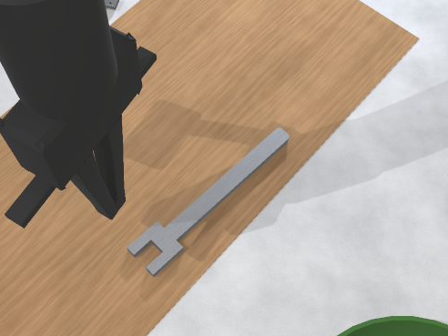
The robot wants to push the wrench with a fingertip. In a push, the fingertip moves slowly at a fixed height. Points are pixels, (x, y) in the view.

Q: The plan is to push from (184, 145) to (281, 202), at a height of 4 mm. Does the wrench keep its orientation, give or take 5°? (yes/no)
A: no
